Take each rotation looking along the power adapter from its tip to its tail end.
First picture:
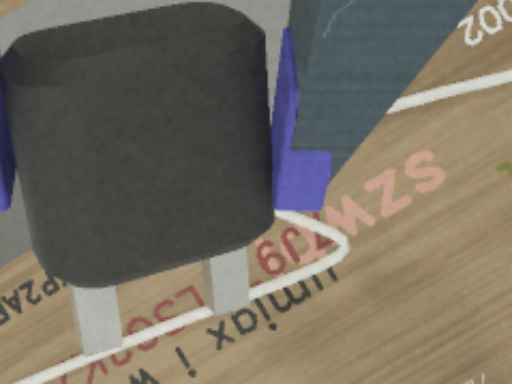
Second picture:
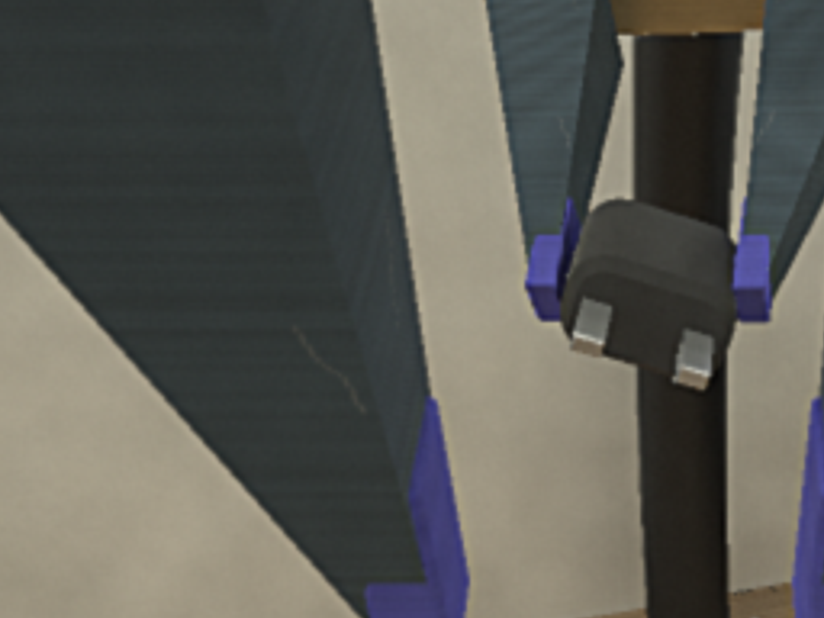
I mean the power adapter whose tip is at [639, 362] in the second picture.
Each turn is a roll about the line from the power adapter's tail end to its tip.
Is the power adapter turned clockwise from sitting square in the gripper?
Yes
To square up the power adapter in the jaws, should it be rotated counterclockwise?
Yes
